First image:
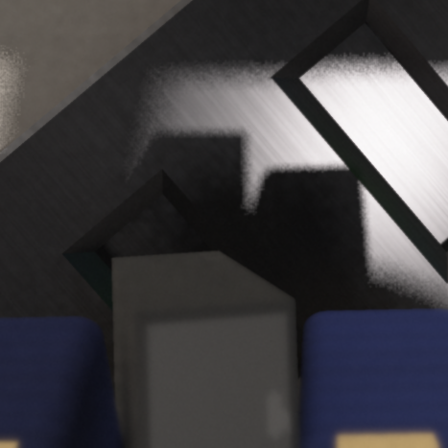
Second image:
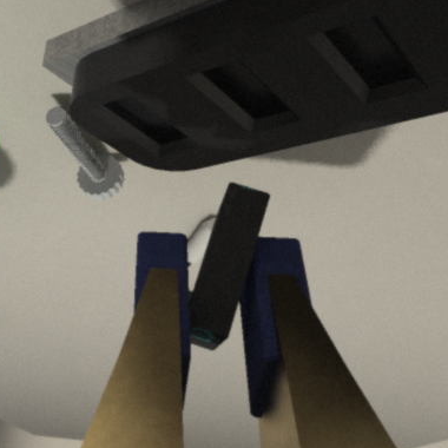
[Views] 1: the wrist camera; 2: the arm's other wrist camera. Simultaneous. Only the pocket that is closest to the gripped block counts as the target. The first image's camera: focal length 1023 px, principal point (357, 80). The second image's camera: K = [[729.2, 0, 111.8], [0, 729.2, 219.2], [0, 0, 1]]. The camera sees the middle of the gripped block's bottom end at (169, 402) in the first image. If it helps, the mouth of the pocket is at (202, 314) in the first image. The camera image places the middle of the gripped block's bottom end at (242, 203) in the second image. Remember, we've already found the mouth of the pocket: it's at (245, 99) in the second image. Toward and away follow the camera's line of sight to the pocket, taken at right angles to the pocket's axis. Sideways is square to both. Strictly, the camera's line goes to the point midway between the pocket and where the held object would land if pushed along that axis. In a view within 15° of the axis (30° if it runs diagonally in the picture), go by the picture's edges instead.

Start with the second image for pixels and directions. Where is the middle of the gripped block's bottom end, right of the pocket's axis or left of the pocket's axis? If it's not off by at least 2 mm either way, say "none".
none
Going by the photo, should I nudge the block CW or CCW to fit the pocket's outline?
Nudge it 38.9° CCW.
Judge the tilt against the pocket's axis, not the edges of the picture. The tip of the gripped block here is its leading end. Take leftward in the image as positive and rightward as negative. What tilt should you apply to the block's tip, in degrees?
13.4°
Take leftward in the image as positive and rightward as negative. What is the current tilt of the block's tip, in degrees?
-13.4°
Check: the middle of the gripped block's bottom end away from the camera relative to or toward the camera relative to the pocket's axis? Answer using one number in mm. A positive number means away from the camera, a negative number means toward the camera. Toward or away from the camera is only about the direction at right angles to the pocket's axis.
-0.2
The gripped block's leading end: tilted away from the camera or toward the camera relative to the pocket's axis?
toward
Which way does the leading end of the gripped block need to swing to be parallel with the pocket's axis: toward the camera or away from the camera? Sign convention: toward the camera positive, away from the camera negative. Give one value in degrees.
-4.2
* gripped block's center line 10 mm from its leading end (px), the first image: (183, 437)
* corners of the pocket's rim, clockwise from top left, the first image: (90, 255), (160, 197), (313, 372), (245, 431)
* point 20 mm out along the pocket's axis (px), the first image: (179, 380)
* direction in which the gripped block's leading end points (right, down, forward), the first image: [-0.27, 0.07, 0.96]
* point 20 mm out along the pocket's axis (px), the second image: (241, 184)
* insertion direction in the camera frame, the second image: [0.11, -0.93, 0.35]
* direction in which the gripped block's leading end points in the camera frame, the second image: [0.32, -0.92, 0.24]
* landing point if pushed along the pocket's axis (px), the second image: (247, 99)
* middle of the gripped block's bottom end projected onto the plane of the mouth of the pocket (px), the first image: (200, 317)
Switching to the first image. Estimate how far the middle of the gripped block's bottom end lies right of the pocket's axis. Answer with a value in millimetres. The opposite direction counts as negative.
-0.1
